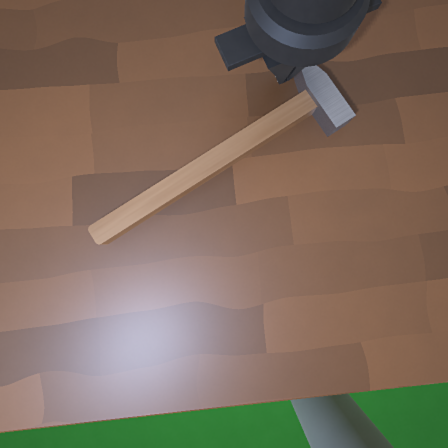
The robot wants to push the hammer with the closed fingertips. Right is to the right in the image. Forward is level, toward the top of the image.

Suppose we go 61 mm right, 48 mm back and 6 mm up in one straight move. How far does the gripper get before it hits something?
About 6 mm
